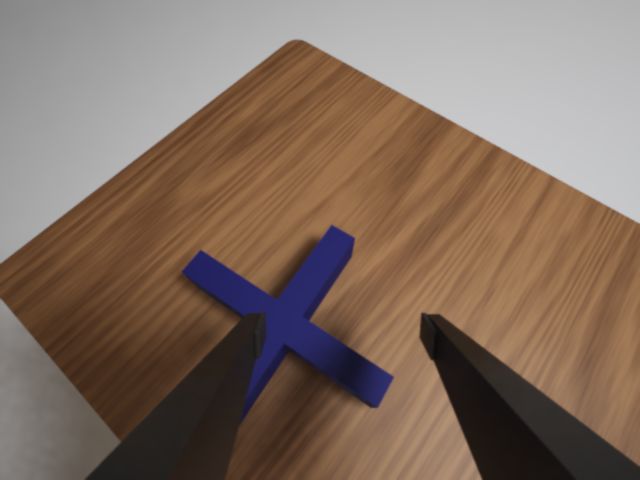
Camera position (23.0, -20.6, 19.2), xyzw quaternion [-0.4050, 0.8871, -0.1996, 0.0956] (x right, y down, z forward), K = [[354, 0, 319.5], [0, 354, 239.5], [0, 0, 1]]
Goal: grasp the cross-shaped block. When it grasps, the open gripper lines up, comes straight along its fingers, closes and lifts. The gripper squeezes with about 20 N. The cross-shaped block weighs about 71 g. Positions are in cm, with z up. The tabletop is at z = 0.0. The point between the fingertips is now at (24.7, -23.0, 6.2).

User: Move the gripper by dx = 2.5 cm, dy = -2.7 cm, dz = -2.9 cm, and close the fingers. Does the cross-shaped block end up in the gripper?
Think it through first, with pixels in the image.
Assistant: Open fingertips: (288, 260) and (404, 261)
Their height above the table: 3.3 cm
Way in: clear.
Between the pads: nothing. They close 0.5 cm short of it.
Answer: No

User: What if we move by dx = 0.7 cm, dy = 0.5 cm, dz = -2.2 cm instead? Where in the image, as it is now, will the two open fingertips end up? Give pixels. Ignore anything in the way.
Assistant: (255, 329) and (387, 330)

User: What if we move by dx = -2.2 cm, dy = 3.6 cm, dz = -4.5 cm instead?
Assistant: (245, 439) and (374, 440)

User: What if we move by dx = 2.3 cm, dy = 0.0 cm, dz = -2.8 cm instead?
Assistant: (244, 299) and (366, 300)

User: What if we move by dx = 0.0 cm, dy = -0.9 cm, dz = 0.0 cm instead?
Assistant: (285, 308) and (436, 308)

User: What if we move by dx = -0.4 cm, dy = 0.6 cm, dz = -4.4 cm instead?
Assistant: (274, 359) and (394, 360)

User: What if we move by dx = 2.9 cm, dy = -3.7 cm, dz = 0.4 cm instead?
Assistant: (294, 209) and (431, 209)

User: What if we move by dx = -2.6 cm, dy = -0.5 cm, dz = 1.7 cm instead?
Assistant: (322, 366) and (509, 367)
